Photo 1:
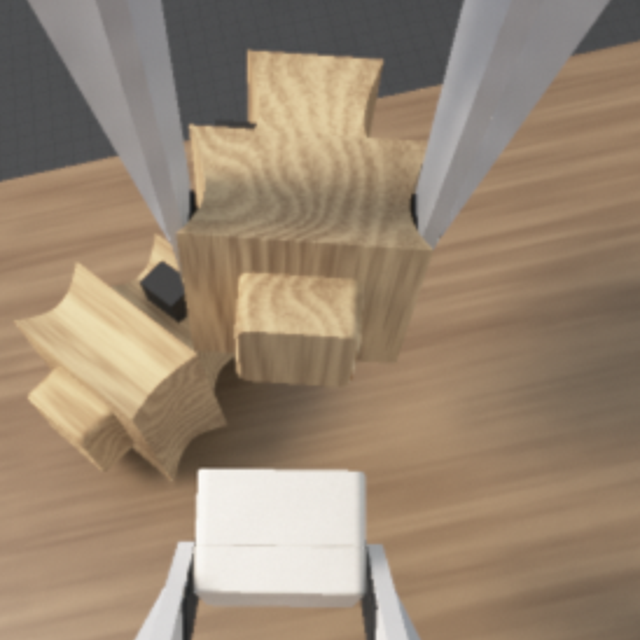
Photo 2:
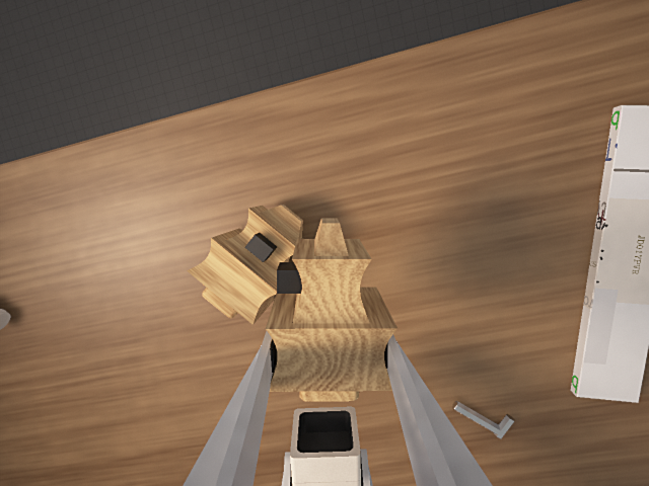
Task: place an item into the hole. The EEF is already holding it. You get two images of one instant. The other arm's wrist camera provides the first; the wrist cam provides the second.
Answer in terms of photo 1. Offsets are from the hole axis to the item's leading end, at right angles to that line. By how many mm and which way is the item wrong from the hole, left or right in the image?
2.7 mm right
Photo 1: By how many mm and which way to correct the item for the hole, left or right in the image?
2.7 mm left
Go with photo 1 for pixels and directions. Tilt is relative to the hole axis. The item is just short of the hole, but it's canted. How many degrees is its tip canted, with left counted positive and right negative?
+2°
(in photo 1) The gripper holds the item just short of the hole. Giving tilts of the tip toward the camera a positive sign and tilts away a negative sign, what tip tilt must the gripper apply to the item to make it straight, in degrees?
-5°
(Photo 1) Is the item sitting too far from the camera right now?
No
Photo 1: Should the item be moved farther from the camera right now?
Yes
